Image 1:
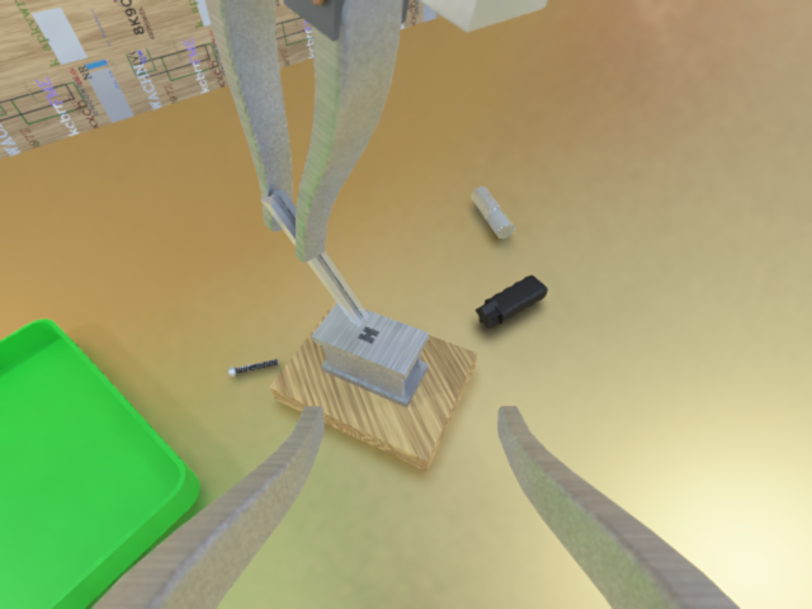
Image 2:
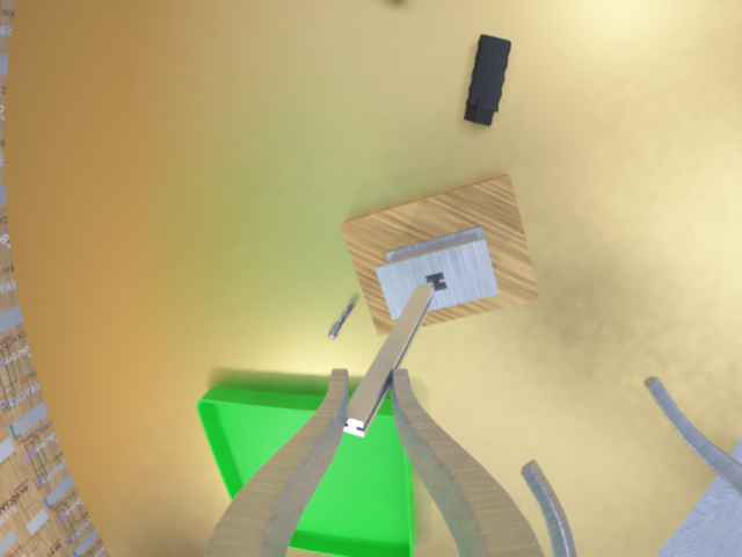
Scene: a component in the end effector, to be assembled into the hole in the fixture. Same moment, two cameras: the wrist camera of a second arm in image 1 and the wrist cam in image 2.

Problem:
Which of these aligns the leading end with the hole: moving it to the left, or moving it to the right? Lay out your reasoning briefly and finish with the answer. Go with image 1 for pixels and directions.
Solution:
Leading end at (359, 318), hole at (368, 334)
Gap along the axis ≈ 11.2 mm
Pushed straight in, it lands at (362, 331)
Its miss has a component of 5.9 px to the left
Scale that way ≈ 1.95 px/mm
Offset = 5.9 / 1.95 = 3.0 mm
Answer: right
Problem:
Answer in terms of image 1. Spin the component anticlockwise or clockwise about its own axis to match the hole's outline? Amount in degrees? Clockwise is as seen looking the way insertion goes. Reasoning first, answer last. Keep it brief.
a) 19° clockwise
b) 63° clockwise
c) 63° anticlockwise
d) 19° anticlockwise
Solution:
Across its leading end, its midline runs from (354, 323) to (364, 313)
Matched to the hole, that would run from (356, 324) to (363, 312)
So it's rolled about 19° clockwise
Answer: d
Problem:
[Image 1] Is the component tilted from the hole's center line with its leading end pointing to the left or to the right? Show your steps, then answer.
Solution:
Leading end at (359, 318)
50 mm back along its center line: (312, 251)
If it were straight, that would be at (346, 244)
The difference has a component of 35.4 px to the left
At about 2.43 px/mm, that's 35.4 / 2.43 = 14.6 mm
Its back end leans asin(14.6 / 50) = 17° that way, so its leading end points to the right
Answer: right
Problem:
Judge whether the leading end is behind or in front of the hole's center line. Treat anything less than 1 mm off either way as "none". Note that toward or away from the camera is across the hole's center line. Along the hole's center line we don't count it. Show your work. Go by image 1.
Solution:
Image 1: leading end at (359, 318), hole at (368, 334)
Image 2: leading end at (425, 291), hole at (436, 282)
Let g be the gap along the axis, d the offset away from image 1's camera, and s the offset to the right in image 1
s ≈ -3.0 mm
In image 1 it looks 8.8 mm out along the axis: 0.6 g + 0.8 d + 0.01 s = 8.8
In image 2 it looks -3.8 mm across the axis (right is positive): -0.89 d + 0.45 s = -3.8
Solving: g = 11.0 mm, d = 2.8 mm
Answer: behind
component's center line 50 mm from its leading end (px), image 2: (386, 364)
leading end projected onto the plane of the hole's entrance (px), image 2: (427, 283)
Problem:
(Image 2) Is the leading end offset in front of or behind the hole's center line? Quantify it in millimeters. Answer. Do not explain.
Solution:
behind, 1.6 mm
